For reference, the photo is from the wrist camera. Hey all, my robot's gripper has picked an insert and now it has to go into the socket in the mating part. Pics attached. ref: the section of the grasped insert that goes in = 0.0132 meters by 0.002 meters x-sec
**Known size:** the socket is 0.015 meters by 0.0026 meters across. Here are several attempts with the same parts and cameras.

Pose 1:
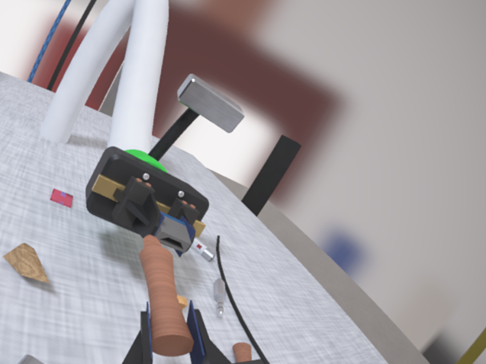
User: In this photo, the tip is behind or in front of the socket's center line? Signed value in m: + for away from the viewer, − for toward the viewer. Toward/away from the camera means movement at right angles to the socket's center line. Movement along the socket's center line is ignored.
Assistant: -0.009

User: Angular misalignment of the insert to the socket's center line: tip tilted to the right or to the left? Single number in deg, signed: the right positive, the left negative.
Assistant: -1

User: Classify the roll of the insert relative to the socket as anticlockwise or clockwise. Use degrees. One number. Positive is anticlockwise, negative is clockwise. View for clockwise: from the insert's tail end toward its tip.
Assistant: -1

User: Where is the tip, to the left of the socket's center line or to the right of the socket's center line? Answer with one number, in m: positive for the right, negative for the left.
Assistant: -0.012

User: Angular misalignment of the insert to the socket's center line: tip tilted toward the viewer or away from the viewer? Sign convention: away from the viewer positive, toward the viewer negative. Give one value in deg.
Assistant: -1

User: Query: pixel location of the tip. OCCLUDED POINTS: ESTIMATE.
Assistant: (152, 236)

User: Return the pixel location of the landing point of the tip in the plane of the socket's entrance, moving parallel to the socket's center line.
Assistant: (152, 233)

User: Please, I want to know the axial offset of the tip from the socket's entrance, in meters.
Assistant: 0.003

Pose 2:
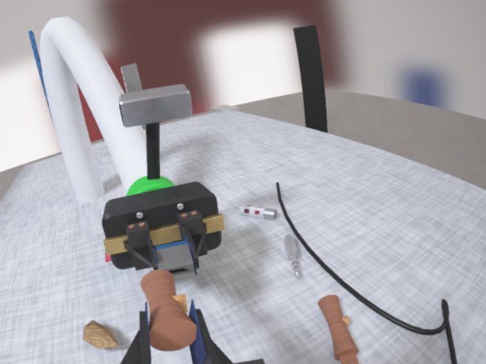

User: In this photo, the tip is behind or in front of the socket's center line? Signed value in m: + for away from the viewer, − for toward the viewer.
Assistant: -0.004

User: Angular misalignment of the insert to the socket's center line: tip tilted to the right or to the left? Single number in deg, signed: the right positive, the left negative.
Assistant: -4

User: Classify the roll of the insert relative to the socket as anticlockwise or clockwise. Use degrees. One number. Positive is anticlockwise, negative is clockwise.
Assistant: -4

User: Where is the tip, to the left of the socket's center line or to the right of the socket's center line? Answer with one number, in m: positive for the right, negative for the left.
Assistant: -0.014

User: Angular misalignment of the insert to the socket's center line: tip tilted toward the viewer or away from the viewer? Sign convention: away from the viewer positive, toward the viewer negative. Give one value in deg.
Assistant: 21

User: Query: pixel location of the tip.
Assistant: (154, 270)

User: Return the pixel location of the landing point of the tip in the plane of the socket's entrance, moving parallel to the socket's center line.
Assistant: (154, 270)

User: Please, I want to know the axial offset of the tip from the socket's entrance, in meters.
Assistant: 0.000

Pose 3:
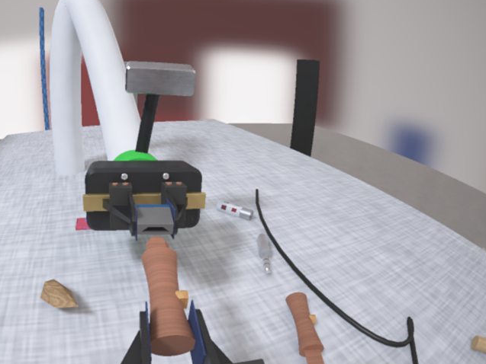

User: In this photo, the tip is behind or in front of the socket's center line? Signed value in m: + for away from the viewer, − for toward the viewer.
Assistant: 0.000

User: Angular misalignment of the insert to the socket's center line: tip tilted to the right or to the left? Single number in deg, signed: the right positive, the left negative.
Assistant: 0

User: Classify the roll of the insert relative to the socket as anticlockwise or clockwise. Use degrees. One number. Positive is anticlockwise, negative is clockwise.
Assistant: 0

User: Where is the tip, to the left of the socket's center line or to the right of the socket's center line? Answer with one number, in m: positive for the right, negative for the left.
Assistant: 0.000

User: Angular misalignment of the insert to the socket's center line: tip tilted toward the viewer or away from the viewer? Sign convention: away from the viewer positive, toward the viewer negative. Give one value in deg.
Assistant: 0

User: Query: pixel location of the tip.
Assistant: (156, 237)

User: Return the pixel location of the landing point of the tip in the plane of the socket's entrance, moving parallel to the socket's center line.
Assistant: (155, 229)

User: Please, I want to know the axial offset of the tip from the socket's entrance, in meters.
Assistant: 0.009

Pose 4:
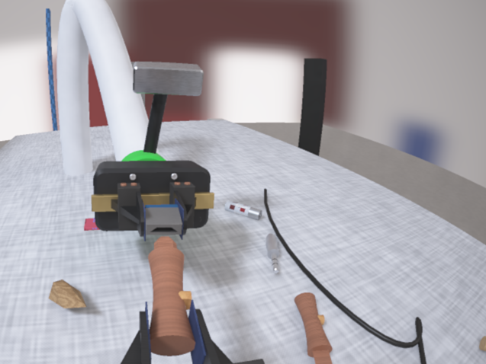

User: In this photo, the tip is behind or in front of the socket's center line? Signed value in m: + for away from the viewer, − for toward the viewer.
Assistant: 0.000

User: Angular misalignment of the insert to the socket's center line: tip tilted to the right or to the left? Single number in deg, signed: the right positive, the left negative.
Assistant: 3

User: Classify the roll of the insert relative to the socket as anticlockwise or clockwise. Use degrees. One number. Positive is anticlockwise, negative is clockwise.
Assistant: -1

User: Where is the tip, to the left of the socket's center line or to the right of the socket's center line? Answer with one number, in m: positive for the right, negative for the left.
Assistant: 0.000

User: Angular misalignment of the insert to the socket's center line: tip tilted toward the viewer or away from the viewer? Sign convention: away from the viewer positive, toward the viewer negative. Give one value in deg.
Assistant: 0

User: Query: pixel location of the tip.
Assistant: (165, 237)

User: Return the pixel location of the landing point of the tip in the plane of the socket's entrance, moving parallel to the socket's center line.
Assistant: (164, 229)

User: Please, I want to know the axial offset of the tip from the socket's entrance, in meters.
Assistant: 0.008

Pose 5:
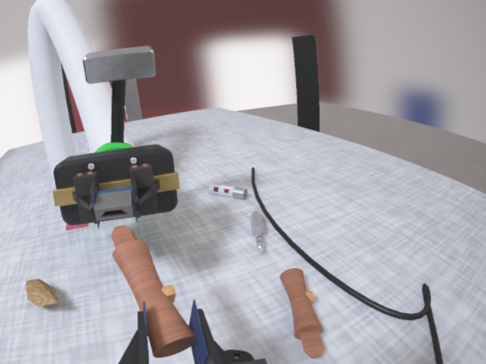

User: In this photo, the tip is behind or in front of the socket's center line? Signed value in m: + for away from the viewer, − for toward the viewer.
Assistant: 0.002

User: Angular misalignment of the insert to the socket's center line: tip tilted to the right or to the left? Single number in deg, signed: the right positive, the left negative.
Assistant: -19

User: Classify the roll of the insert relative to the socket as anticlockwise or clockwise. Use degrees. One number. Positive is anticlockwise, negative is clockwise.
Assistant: -8

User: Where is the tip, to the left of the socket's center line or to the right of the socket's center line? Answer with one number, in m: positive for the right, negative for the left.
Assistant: 0.004

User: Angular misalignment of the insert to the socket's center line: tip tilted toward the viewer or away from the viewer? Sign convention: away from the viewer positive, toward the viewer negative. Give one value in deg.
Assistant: -8

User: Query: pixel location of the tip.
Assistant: (119, 226)

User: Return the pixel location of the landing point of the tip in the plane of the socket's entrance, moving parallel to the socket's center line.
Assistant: (120, 217)

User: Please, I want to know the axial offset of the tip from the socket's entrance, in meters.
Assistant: 0.011

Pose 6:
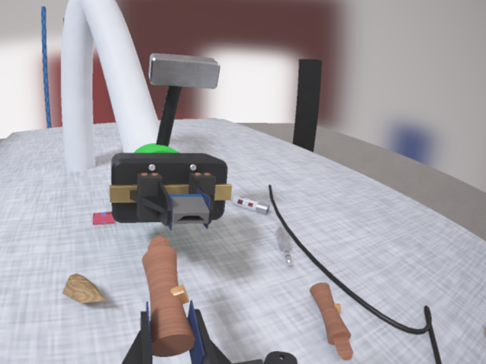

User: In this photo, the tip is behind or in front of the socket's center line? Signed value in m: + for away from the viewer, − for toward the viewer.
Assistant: 0.002

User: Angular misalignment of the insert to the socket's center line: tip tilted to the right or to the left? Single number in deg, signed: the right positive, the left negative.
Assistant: 0

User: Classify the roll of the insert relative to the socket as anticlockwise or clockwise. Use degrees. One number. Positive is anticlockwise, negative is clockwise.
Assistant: 25

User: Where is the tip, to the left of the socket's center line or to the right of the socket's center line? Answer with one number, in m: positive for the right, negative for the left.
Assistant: -0.023

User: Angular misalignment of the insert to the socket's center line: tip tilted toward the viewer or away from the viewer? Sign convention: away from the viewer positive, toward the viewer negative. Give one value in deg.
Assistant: 0

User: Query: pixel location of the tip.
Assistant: (156, 237)

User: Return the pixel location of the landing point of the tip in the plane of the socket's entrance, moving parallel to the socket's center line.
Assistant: (155, 229)

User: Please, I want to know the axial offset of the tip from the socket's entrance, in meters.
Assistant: 0.008

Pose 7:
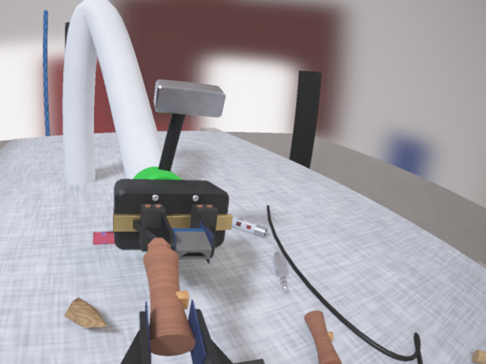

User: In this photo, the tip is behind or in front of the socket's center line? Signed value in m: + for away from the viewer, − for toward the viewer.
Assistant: -0.019

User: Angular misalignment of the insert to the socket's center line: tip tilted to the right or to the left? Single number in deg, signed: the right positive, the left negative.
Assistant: 1

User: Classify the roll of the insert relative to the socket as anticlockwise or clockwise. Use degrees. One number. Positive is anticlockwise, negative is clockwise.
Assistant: 2

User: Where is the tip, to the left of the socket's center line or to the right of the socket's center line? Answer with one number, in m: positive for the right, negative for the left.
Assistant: -0.019

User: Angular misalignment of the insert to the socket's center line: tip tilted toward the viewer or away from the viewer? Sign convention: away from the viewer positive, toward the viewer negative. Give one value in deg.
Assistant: 0

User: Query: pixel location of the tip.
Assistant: (158, 238)

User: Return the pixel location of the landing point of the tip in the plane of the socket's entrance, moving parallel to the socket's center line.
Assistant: (158, 237)

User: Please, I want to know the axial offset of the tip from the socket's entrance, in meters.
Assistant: 0.001

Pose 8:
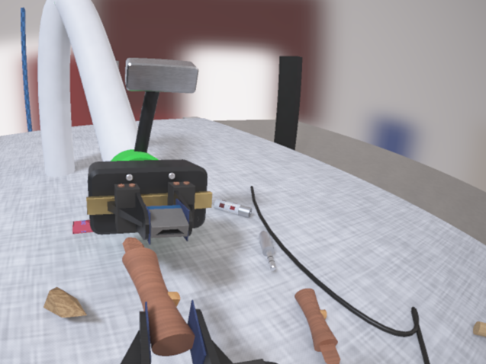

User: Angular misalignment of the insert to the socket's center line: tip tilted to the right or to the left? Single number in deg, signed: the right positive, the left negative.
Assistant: -8

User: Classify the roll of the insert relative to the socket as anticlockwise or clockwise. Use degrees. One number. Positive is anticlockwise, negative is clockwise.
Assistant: -15

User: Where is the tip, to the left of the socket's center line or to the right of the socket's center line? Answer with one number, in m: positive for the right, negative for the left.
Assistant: -0.023

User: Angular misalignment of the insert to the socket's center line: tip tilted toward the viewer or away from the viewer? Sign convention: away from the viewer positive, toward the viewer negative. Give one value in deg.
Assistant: -2

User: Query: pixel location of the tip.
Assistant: (131, 238)

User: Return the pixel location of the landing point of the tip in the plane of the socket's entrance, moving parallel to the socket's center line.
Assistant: (131, 237)

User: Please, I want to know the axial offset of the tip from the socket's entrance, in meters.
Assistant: 0.001
